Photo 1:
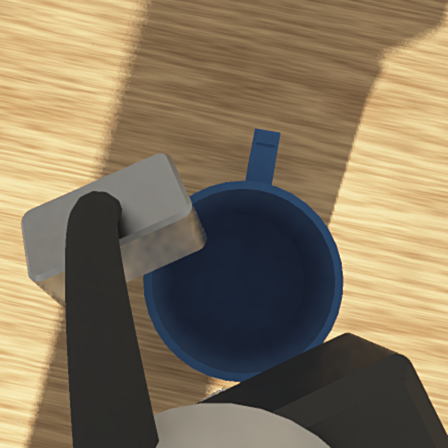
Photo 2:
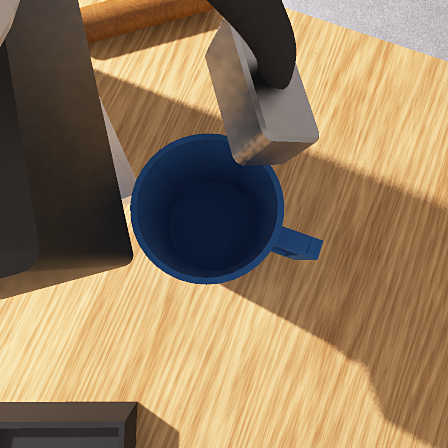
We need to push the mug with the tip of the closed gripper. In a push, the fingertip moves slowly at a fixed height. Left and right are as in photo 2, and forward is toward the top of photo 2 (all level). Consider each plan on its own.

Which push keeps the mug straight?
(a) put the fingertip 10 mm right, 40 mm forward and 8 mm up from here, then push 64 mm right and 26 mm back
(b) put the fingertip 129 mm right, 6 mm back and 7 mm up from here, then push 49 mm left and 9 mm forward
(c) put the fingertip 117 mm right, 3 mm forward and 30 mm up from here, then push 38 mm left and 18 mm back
(c)

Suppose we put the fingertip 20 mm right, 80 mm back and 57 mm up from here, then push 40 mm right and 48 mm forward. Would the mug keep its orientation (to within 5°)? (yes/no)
yes

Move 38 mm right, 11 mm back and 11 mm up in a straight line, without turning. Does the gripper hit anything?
Yes

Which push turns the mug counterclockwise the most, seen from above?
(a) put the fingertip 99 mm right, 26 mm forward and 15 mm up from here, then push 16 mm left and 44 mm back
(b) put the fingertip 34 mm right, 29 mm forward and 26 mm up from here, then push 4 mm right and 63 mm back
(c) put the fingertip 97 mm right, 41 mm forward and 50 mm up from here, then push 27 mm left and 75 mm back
(b)

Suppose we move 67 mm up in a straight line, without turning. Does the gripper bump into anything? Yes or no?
No

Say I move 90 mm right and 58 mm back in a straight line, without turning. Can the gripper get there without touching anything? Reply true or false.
false

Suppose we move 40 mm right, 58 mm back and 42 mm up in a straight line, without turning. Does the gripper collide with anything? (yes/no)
yes
